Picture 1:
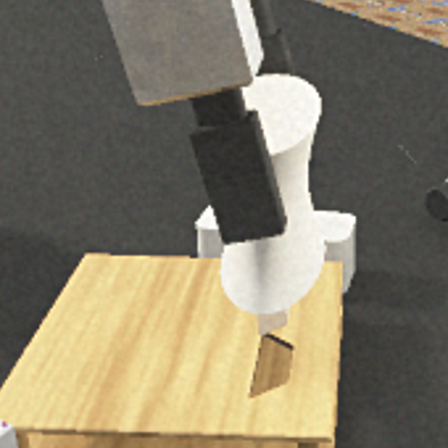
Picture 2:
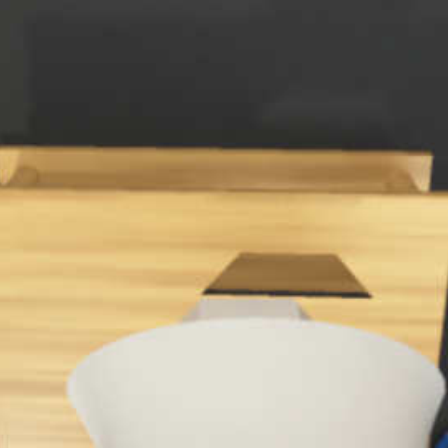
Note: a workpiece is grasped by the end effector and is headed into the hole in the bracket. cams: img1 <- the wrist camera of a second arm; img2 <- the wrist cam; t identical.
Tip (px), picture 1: (277, 308)
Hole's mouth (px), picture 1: (273, 362)
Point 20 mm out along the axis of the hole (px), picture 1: (272, 292)
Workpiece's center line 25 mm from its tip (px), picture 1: (271, 218)
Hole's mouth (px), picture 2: (287, 275)
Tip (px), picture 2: (247, 314)
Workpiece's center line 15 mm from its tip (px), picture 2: (254, 388)
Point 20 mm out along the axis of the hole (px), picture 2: (300, 357)
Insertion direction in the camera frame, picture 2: [0.05, -0.29, 0.95]
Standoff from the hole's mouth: 11.0 mm
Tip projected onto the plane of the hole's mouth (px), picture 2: (244, 272)
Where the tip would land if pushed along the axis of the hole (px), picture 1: (277, 346)
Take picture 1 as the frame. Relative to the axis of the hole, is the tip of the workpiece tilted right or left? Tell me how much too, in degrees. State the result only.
Right, 2.2 deg
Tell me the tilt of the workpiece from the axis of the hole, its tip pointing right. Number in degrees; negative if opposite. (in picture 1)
+2.2
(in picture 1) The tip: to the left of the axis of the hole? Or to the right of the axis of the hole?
Right
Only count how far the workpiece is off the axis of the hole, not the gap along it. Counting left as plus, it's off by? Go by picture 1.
-1.1 mm
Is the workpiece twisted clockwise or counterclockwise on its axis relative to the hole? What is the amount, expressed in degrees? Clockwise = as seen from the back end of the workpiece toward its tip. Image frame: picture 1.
0.0 deg
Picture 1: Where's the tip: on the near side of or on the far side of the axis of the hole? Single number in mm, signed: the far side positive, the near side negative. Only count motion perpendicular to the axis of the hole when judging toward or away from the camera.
+7.3
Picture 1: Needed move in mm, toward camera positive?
7.3 mm
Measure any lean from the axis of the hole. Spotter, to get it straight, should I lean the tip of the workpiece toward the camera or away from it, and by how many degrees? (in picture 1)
Toward the camera, 1.7°
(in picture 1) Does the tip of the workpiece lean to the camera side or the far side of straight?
It leans to the far side, by 1.7°.
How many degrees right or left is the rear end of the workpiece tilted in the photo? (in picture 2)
1.6° right.
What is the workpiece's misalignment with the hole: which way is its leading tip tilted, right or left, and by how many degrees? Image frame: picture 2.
Left, 1.6 degrees
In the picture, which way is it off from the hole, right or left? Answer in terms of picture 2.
left
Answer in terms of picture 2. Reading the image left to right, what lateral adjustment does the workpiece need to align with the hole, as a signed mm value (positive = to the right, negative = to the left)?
+7.2 mm
